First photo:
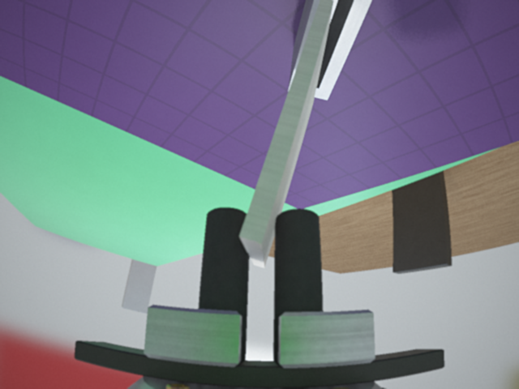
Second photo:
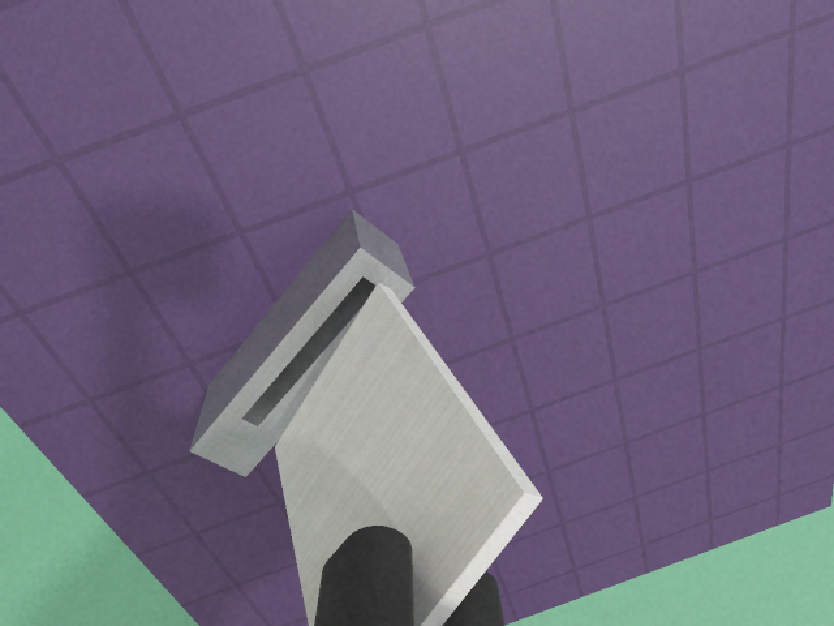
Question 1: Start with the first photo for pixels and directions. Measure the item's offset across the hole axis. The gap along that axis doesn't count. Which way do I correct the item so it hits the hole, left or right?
right
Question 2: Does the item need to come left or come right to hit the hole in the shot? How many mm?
Right, 6.4 mm
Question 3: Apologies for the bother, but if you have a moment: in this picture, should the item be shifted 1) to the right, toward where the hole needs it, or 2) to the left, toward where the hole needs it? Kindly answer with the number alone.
1
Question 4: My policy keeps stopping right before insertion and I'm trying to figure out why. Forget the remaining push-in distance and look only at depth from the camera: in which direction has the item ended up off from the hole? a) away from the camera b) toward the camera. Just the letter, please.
a
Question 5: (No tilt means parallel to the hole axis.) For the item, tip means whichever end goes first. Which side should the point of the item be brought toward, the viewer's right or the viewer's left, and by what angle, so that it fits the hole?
The viewer's left, 10°
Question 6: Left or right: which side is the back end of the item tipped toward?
Left
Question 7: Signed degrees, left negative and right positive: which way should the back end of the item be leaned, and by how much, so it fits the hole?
+10°
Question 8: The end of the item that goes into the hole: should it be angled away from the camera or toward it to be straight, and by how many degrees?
Away from the camera, 4°
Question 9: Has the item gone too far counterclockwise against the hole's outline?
Yes
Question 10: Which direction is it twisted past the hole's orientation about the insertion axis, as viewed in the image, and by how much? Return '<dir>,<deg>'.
counterclockwise,7
